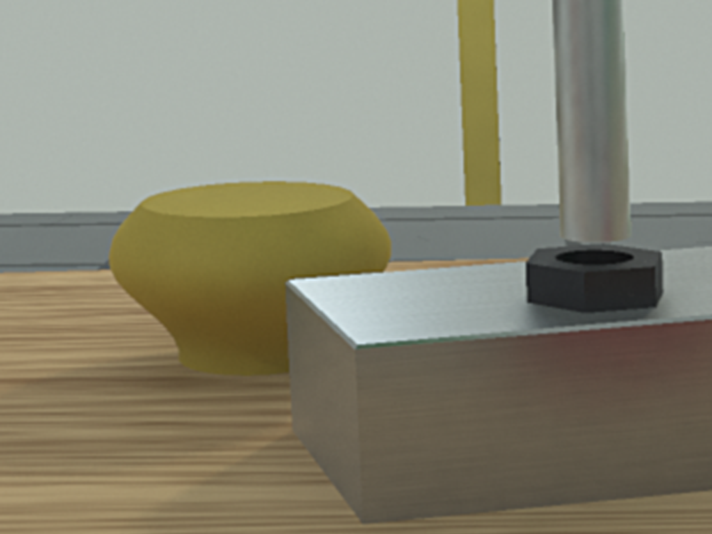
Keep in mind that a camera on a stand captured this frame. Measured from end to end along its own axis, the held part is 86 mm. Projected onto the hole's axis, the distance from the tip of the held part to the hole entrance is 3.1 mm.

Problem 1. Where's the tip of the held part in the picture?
(595, 235)

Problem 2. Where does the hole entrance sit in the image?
(594, 257)

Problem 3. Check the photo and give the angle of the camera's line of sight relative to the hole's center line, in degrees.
78°

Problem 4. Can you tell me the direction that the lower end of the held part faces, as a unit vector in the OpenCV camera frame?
[0.06, 0.99, 0.08]

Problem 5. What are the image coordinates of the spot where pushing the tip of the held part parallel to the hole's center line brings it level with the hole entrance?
(596, 256)

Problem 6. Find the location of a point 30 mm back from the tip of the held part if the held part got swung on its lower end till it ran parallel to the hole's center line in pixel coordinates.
(588, 30)

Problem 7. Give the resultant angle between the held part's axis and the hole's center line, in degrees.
0°
